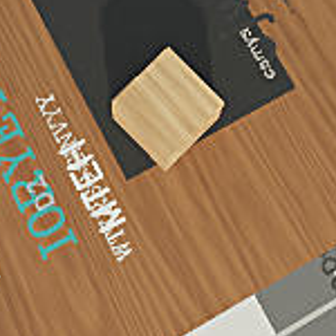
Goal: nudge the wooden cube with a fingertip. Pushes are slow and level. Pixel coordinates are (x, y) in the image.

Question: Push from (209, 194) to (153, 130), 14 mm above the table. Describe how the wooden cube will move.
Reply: It slides, and turns clockwise by about 45° (seen from above).
